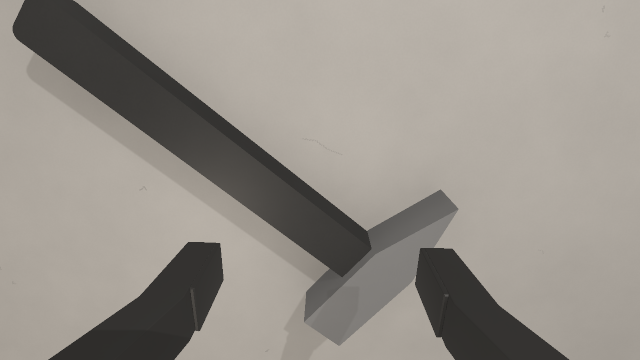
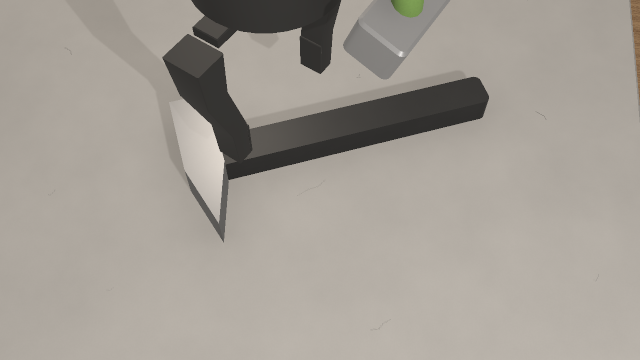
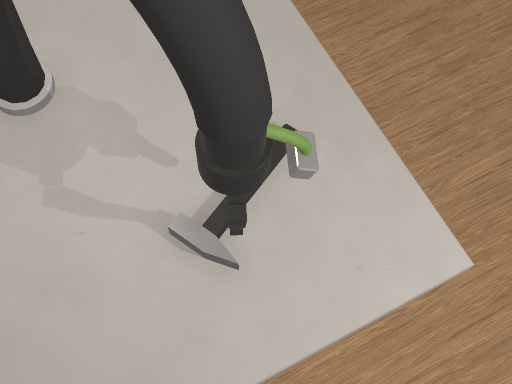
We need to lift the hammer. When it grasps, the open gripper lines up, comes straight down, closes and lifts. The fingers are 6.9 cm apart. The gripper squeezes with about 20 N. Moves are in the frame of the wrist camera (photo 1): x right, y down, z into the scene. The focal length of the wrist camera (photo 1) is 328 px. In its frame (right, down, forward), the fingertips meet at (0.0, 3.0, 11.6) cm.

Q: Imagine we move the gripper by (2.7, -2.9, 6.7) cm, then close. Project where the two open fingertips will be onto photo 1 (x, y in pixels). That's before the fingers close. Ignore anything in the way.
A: (306, 179) and (430, 182)

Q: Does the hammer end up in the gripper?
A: No
